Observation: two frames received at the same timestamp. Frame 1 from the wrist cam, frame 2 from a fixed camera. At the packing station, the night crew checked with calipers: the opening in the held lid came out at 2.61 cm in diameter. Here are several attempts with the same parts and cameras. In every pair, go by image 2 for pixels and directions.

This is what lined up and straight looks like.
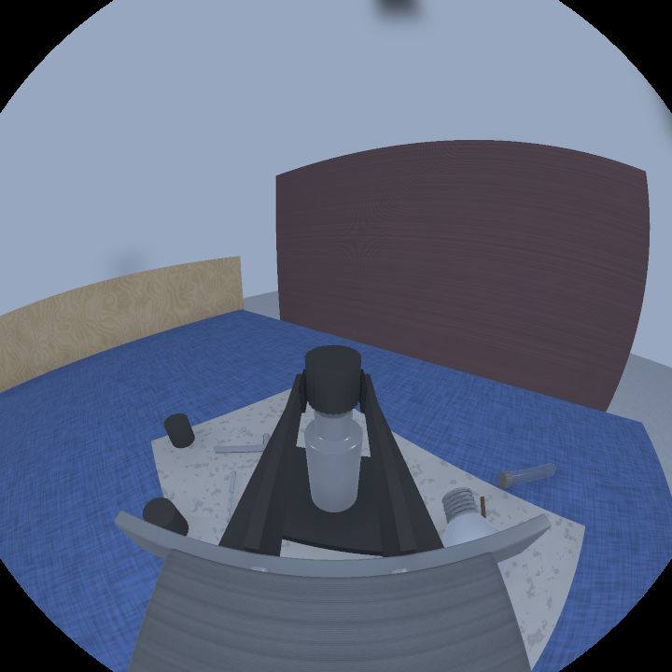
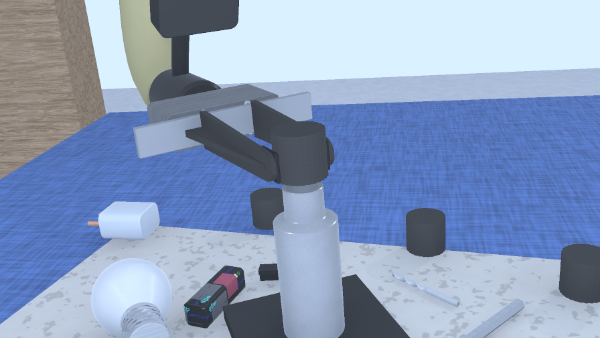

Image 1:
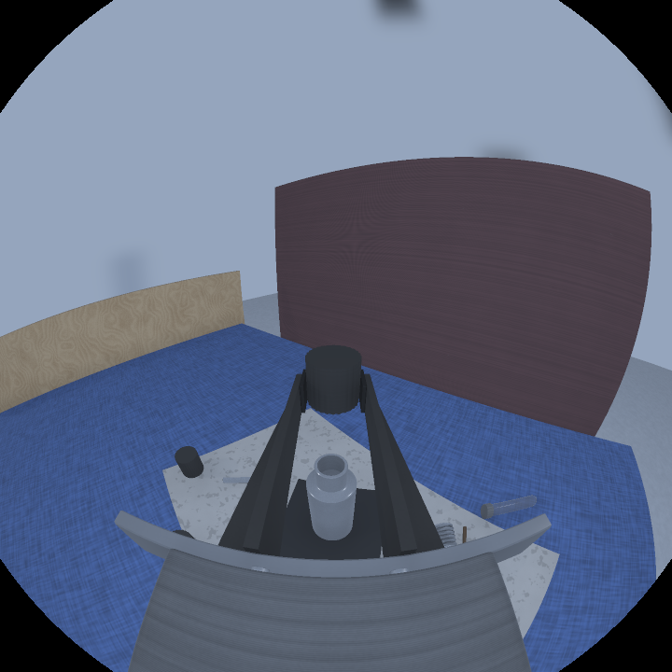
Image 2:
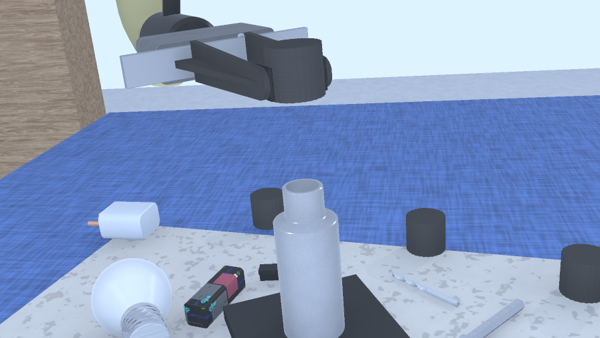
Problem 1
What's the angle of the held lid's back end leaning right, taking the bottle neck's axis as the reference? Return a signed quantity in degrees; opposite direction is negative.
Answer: -1
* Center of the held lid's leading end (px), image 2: (297,95)
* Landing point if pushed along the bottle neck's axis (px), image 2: (305,189)

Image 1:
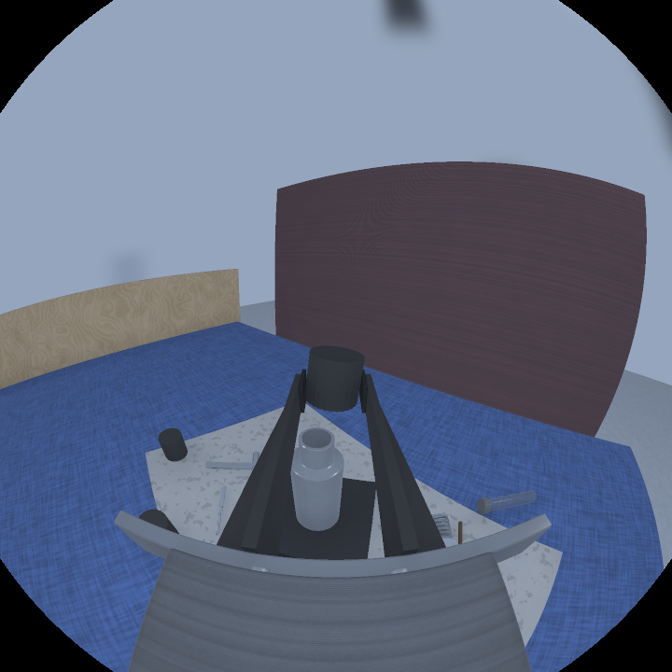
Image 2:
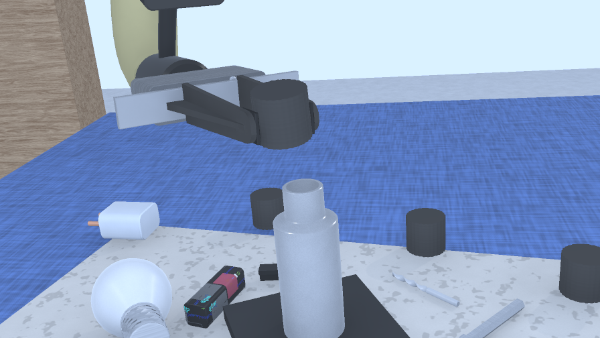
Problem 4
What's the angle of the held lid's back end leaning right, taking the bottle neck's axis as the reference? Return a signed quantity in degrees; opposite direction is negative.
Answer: -2
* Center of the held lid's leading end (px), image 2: (284,137)
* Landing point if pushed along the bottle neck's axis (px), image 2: (289,189)

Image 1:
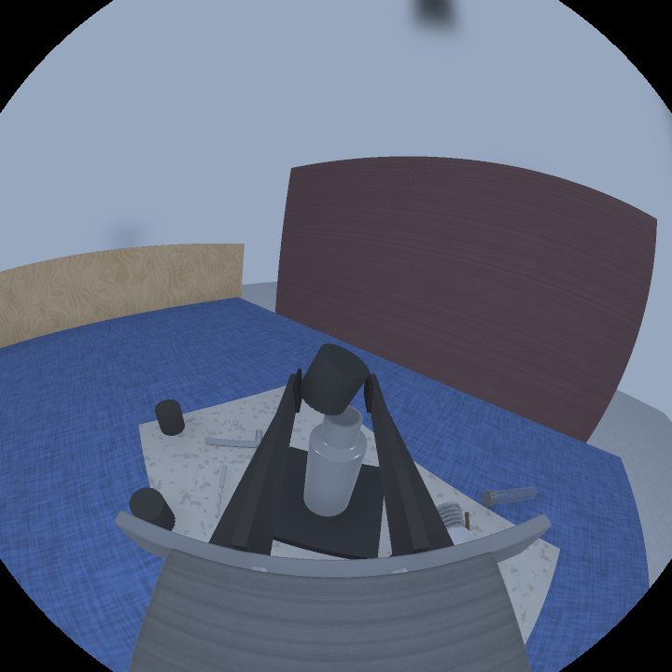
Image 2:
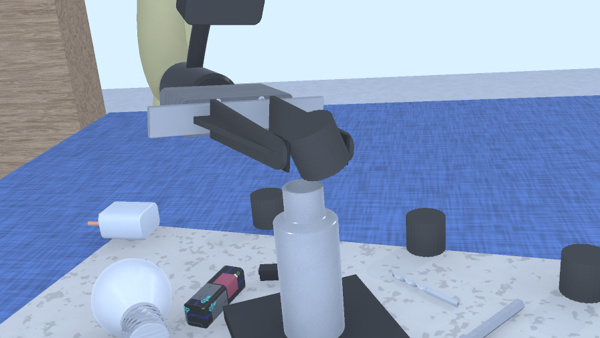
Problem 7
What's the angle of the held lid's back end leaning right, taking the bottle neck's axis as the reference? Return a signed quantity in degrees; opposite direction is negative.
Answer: -18
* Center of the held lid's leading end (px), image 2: (324,165)
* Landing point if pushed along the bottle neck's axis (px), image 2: (326,181)

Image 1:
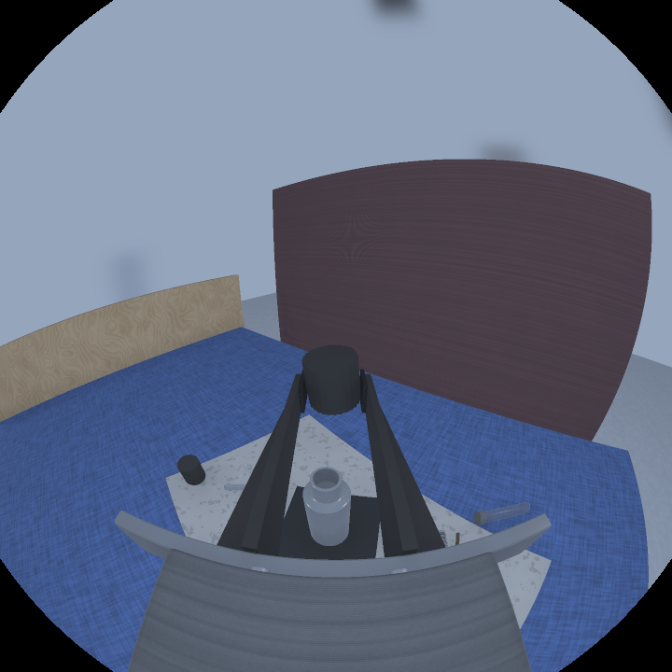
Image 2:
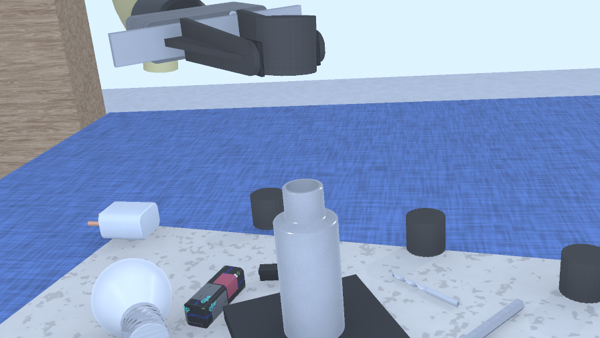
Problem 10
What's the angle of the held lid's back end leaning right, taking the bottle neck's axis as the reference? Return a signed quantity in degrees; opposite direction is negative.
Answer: 4
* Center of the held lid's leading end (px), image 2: (287,71)
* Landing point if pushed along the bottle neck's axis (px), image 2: (297,193)
